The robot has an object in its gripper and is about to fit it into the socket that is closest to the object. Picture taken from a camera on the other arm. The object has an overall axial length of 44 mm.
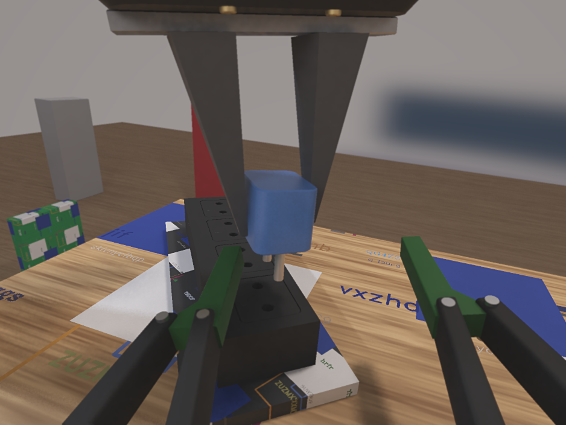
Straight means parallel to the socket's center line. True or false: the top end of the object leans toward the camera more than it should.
False
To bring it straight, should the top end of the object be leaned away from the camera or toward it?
Lean it 2 degrees toward the camera.
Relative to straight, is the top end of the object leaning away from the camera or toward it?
It leans 2 degrees away from the camera.
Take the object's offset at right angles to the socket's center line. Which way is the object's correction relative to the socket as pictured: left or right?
Left
